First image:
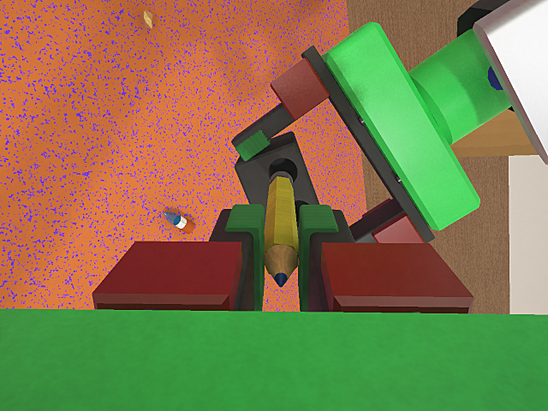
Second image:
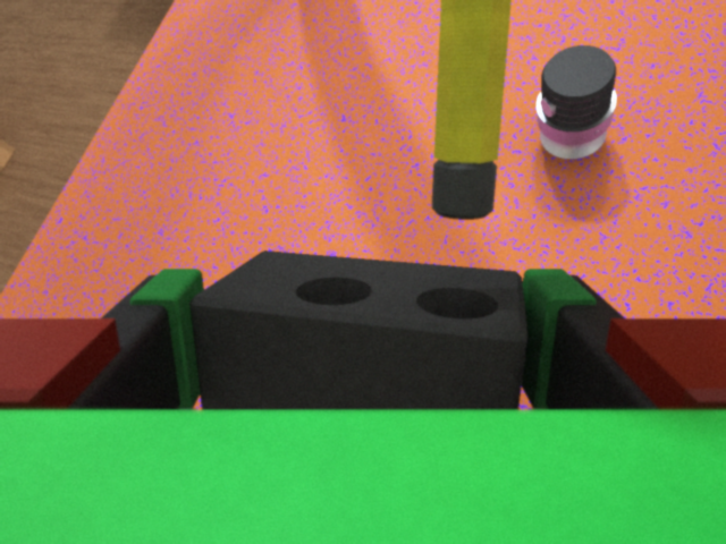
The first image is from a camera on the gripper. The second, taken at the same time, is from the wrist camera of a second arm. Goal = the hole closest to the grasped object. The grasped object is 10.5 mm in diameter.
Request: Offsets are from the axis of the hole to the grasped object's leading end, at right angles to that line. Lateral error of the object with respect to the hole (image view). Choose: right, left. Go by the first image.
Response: Left
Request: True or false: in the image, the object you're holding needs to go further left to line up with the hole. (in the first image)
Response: False
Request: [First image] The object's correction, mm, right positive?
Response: 0.7 mm
